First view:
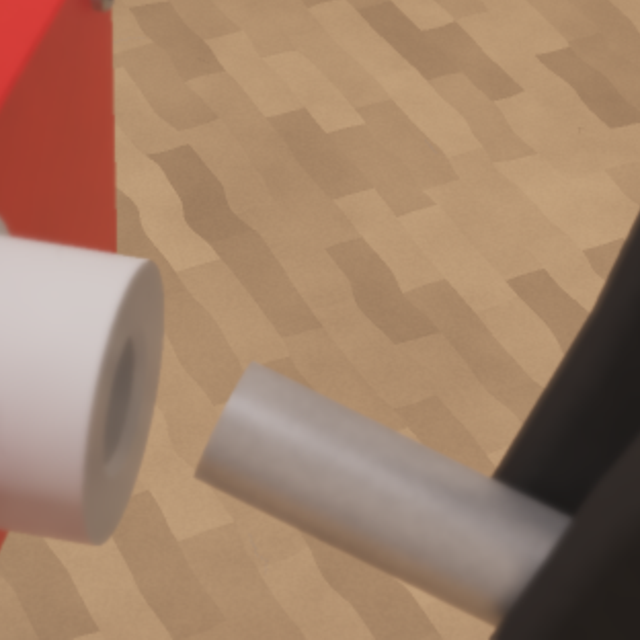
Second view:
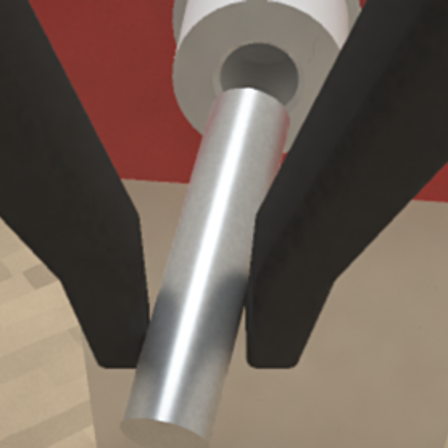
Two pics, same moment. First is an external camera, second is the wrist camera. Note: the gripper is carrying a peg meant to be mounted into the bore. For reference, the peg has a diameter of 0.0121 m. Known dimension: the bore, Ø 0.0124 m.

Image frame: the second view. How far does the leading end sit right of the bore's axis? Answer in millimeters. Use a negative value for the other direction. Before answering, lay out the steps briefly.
Leading end at (250, 117), bore at (258, 82)
Gap along the axis ≈ 9.6 mm
Pushed straight in, it lands at (255, 79)
Its miss has a component of 3.7 px left
Scale that way ≈ 6.43 px/mm
Offset = 3.7 / 6.43 = 0.6 mm
Answer: -0.6
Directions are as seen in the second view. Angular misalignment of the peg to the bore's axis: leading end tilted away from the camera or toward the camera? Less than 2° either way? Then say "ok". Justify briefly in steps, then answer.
If it were straight, the peg would be seen about 35° from end-on
It's seen about 52° from end-on
Its back end leans 52 - 35 = 17° away from the camera, so its leading end points toward the camera
Answer: Toward
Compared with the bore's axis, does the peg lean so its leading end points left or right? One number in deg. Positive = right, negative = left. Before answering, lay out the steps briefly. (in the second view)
Leading end at (250, 117)
50 mm back along its center line: (169, 418)
If it were straight, that would be at (217, 368)
The difference has a component of 43.1 px left
At about 7.91 px/mm, that's 43.1 / 7.91 = 5.4 mm
Its back end leans asin(5.4 / 50) = 6° that way, so its leading end points right
Answer: 6
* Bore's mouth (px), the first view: (125, 402)
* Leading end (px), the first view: (224, 419)
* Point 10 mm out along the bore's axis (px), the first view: (229, 419)
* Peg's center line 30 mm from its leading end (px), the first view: (512, 561)
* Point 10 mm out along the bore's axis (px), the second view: (253, 121)
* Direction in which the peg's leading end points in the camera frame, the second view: [0.23, -0.91, 0.33]
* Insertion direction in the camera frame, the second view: [0.11, -0.80, 0.59]
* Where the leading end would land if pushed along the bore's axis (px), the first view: (124, 402)
